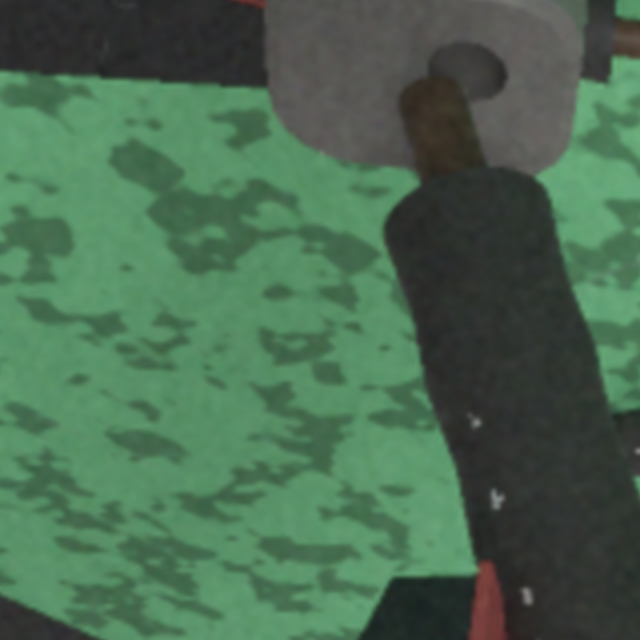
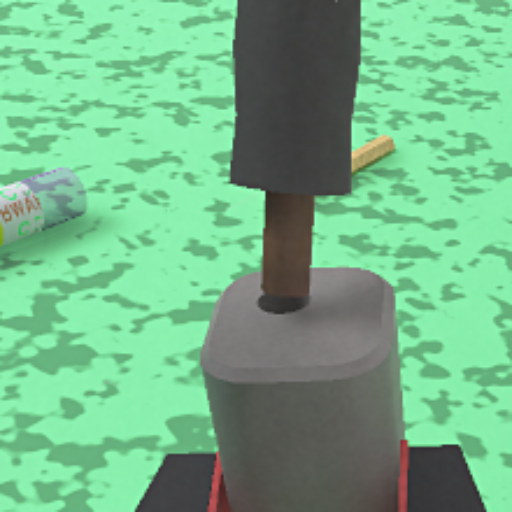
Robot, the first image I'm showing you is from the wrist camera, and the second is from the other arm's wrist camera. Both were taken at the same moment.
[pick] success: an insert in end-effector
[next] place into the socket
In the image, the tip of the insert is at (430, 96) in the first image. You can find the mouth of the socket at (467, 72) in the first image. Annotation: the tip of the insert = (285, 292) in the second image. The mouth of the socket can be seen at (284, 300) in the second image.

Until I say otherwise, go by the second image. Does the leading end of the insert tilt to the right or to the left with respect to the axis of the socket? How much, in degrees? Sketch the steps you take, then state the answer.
Leading end at (285, 292)
20 mm back along its center line: (296, 71)
If it were straight, that would be at (255, 83)
The difference has a component of 43.1 px to the right
At about 11.24 px/mm, that's 43.1 / 11.24 = 3.8 mm
Its rear end leans asin(3.8 / 20) = 11° that way, so its leading end points to the left
Answer: 11° left
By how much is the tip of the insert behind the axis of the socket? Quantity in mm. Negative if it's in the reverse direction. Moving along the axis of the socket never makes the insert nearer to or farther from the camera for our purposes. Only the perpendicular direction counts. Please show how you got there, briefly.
The second image: leading end at (285, 292), socket at (284, 300)
The first image: leading end at (430, 96), socket at (467, 72)
Let g be the gap along the axis, d the offset away from the second image's camera, and s the offset to the right in the second image
s ≈ 0.2 mm
In the second image it looks 0.7 mm out along the axis: 0.88 g + 0.47 d = 0.7
In the first image it looks -2.3 mm across the axis (right is positive): 0.98 d + 0.19 s = -2.3
Solving: g = 2.1 mm, d = -2.4 mm
Answer: -2.4
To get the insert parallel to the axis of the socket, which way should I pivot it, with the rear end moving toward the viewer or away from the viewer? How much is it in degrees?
17° toward
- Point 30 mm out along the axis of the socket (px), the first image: (434, 424)
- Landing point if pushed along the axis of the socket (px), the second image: (288, 311)
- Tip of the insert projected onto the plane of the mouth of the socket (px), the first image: (433, 74)
